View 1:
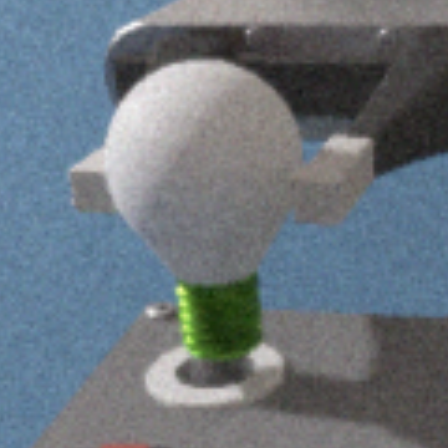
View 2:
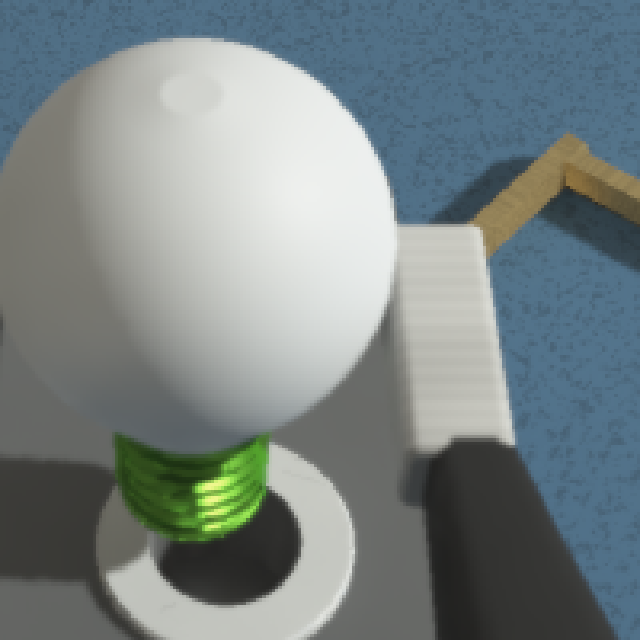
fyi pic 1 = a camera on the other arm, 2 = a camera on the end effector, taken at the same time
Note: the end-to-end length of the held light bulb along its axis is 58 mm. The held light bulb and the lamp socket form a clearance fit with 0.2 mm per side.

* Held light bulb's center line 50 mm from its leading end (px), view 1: (199, 105)
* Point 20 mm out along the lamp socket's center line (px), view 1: (205, 282)
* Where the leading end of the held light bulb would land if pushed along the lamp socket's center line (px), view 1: (227, 376)
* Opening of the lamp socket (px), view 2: (225, 538)
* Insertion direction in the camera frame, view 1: [0.06, 0.90, 0.44]
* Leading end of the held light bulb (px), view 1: (224, 343)
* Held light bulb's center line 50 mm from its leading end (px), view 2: (191, 158)
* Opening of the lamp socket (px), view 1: (215, 369)
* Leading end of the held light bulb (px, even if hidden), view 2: (191, 480)
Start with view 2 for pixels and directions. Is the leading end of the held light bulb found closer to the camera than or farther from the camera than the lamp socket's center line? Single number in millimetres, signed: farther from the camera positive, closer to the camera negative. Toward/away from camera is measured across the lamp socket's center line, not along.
2.6
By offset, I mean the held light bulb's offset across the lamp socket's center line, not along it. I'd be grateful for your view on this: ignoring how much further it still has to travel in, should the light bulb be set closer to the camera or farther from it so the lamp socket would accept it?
closer
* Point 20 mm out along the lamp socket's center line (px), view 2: (228, 434)
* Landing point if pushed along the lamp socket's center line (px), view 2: (191, 518)
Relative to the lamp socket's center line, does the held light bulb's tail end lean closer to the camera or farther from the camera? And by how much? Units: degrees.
0 degrees
